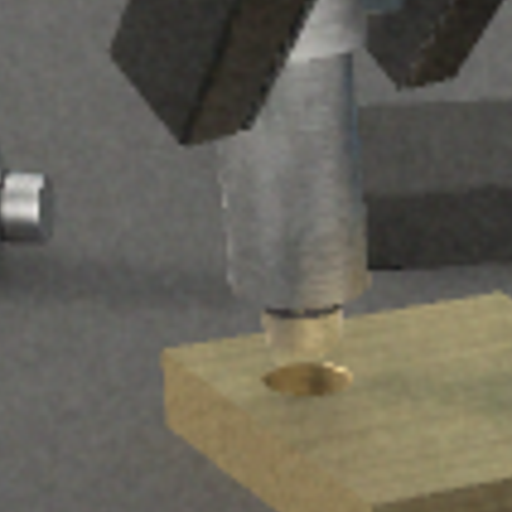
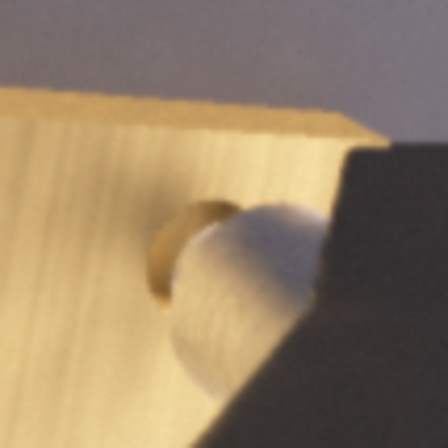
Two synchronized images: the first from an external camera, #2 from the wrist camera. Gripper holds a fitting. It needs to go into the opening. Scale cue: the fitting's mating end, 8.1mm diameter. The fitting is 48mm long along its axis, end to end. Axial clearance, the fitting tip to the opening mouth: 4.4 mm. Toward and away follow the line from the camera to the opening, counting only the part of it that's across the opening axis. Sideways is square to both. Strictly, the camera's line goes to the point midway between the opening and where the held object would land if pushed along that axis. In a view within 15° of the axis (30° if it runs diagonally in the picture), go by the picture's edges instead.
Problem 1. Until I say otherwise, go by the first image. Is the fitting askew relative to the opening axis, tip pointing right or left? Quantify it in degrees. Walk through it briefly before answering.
Tip at (305, 342)
20 mm back along its center line: (289, 153)
If it were straight, that would be at (298, 152)
The difference has a component of 9.2 px left
At about 10.08 px/mm, that's 9.2 / 10.08 = 0.9 mm
Its back end leans asin(0.9 / 20) = 3° that way, so its tip points right
Answer: right, 3°
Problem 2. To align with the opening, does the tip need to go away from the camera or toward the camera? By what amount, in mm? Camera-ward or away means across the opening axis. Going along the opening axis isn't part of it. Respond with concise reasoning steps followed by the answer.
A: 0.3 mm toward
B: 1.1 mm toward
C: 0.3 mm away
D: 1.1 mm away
The first image: tip at (305, 342), opening at (307, 378)
The second image: tip at (222, 273), opening at (205, 260)
Let g be the gap along the axis, d the offset away from the first image's camera, and s the offset to the right in the first image
s ≈ -0.1 mm
In the first image it looks 3.7 mm out along the axis: 0.93 g + 0.36 d = 3.7
In the second image it looks 1.5 mm out along the axis: 0.55 g + 0.83 d + 0.09 s = 1.5
Solving: g = 4.4 mm, d = -1.1 mm
Answer: D
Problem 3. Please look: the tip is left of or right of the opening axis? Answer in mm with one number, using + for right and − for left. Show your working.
Tip at (305, 342), opening at (307, 378)
Gap along the axis ≈ 4.4 mm
Pushed straight in, it lands at (306, 383)
Its miss has a component of 1.2 px left
Scale that way ≈ 9.65 px/mm
Offset = 1.2 / 9.65 = 0.1 mm
Answer: -0.1
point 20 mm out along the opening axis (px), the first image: (300, 192)
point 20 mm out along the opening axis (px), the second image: (341, 369)
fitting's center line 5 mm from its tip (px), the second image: (255, 296)
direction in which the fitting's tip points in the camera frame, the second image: [-0.59, -0.19, 0.78]
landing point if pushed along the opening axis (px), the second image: (195, 252)
